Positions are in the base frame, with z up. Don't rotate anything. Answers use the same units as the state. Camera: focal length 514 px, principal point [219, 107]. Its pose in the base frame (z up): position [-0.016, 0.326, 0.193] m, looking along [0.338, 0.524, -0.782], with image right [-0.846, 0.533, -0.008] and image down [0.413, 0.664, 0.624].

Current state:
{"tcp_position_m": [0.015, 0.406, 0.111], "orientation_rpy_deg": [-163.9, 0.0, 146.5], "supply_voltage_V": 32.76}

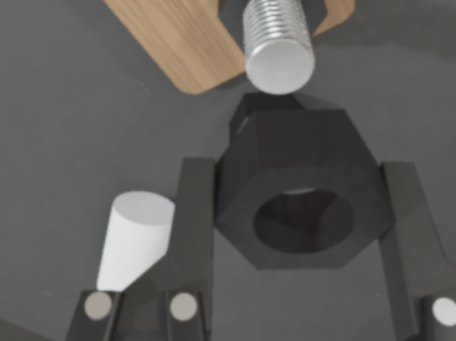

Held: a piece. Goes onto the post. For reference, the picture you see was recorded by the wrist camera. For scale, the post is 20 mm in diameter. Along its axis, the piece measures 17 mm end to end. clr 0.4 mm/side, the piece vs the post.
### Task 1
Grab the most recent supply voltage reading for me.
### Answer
32.76 V
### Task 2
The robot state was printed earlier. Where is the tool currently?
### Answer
[0.015, 0.406, 0.111]
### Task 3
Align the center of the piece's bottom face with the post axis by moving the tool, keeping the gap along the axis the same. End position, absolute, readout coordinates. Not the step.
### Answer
[0.015, 0.406, 0.111]
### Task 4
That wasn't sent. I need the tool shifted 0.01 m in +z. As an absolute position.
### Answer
[0.015, 0.406, 0.121]
